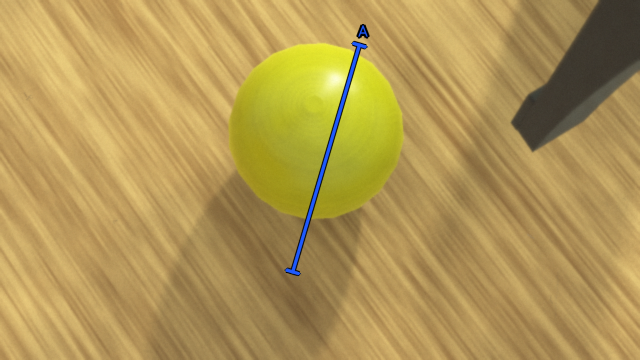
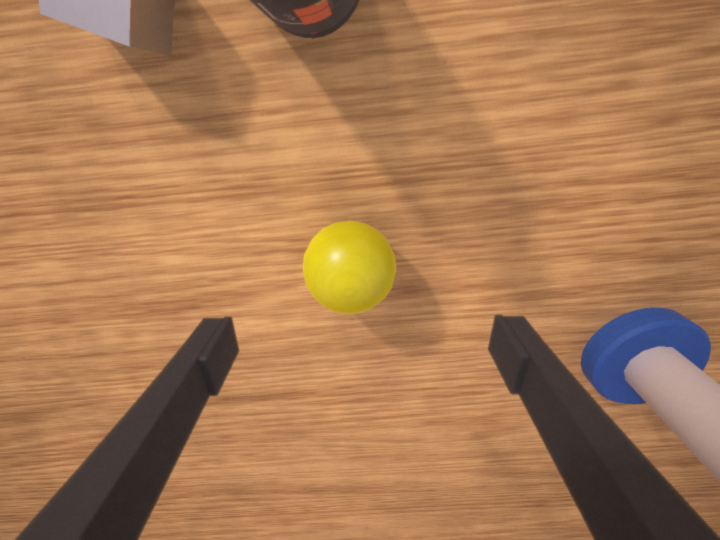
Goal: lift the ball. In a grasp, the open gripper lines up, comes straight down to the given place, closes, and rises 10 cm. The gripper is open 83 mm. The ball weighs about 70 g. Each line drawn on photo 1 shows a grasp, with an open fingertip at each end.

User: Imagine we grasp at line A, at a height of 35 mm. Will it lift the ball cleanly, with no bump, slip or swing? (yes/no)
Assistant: yes
